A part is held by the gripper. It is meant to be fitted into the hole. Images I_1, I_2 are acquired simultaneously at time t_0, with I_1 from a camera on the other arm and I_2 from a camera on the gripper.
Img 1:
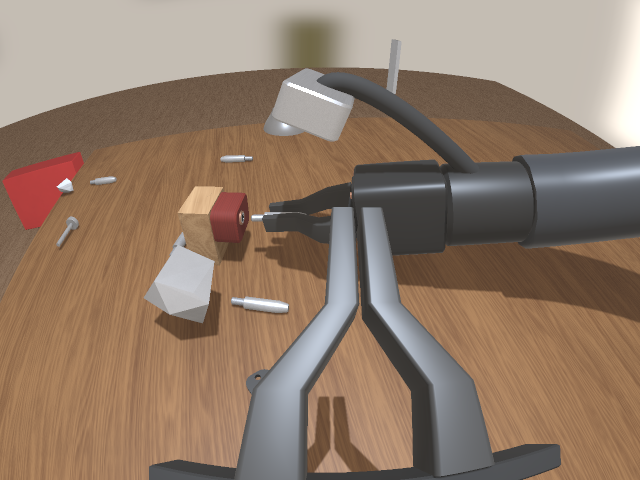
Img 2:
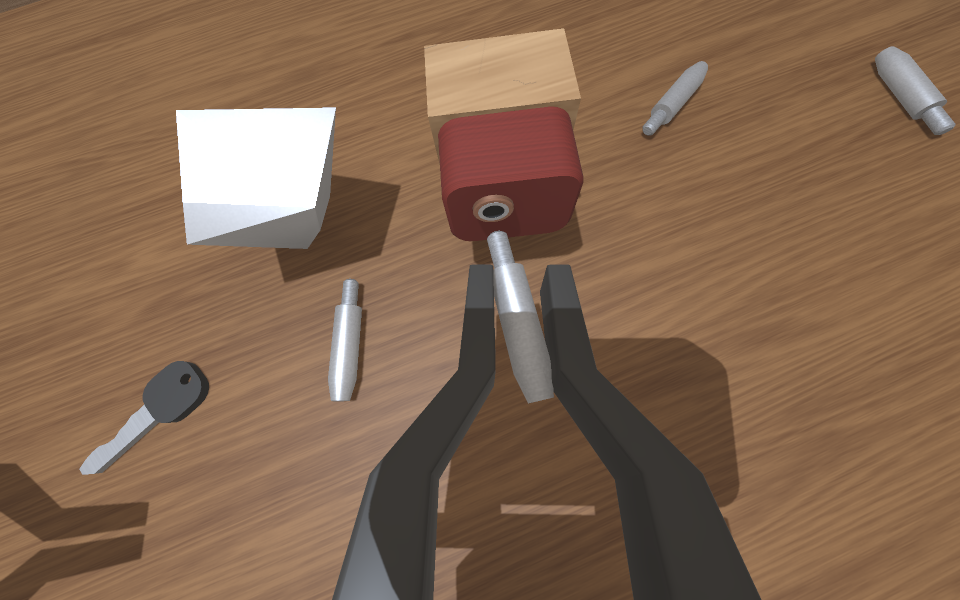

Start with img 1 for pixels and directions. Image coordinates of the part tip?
[251, 218]
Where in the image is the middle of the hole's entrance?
[242, 217]
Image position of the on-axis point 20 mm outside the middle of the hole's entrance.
[267, 219]
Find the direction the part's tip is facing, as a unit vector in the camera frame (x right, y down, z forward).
[-1.00, 0.01, -0.09]
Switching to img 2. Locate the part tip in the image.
[496, 234]
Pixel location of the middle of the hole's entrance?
[493, 211]
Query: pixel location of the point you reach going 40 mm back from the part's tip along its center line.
[536, 383]
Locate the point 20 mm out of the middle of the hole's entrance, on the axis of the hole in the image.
[501, 278]
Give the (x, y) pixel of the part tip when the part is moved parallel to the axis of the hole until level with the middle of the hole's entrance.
[493, 211]
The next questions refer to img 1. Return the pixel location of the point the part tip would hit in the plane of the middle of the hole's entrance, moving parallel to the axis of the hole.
[242, 217]
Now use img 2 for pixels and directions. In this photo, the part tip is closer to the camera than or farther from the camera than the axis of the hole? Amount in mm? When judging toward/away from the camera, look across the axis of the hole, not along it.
0 mm
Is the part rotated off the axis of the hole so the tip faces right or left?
left
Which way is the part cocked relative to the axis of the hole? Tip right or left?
left
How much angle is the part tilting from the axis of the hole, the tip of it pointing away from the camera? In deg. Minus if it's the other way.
-1.4
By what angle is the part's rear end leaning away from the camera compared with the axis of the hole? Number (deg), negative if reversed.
1.4
